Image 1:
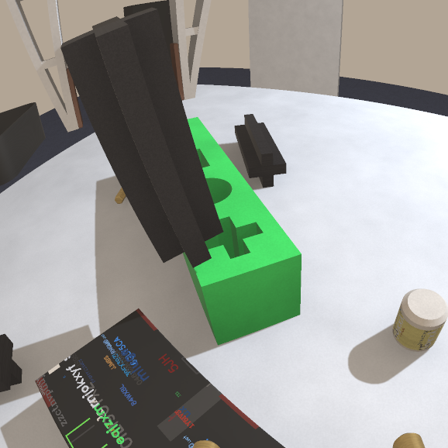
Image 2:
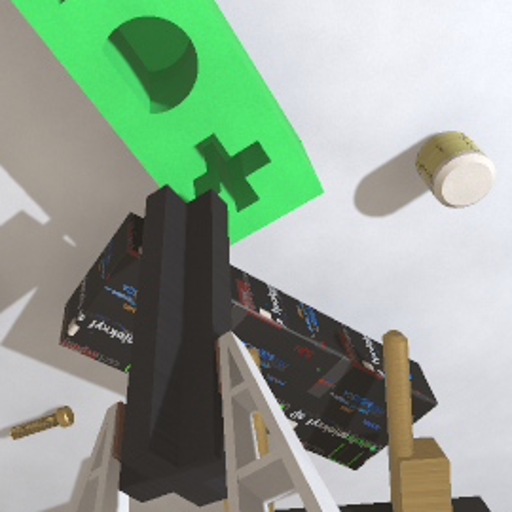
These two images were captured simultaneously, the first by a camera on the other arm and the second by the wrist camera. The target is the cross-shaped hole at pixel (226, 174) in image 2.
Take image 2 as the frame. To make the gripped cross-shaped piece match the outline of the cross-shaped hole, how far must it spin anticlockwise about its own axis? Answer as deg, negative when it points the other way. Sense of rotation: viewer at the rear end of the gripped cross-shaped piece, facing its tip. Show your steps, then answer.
Across its tip, its midline runs from (152, 236) to (219, 196)
Matched to the cross-shaped hole, that would run from (149, 234) to (222, 198)
So it's rolled about 5° anticlockwise
So: -5

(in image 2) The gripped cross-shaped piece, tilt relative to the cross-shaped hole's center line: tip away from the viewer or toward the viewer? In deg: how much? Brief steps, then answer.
If it were straight, the gripped cross-shaped piece would be seen about 31° from end-on
It's seen about 41° from end-on
Its rear end leans 41 - 31 = 10° away from the viewer, so its tip points toward the viewer
So: 10 degrees toward

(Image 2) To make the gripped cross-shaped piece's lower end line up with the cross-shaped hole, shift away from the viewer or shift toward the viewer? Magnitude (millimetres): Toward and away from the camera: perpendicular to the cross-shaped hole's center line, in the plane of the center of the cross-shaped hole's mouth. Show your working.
Image 2: tip at (185, 217), cross-shaped hole at (226, 174)
Image 1: tip at (190, 241), cross-shaped hole at (229, 236)
Let g be the gap along the axis, d the offset away from image 2's camera, and s the offset to the right in image 2
s ≈ -13.8 mm
In image 2 it looks 9.5 mm out along the axis: 0.48 g + 0.88 d + 0.07 s = 9.5
In image 1 it looks 0.3 mm out along the axis: 0.78 g - 0.61 d - 0.13 s = 0.3
Solving: g = 5.2 mm, d = 9.1 mm
So: 9.1 mm toward
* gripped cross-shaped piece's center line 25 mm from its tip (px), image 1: (168, 192)
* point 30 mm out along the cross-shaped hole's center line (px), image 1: (221, 170)
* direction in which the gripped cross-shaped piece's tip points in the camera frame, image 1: [0.07, 0.67, 0.74]
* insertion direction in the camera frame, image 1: [-0.02, 0.78, 0.62]
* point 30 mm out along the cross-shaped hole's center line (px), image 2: (237, 229)
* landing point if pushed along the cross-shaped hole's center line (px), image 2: (184, 208)
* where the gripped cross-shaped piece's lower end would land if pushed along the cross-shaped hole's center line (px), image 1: (192, 251)
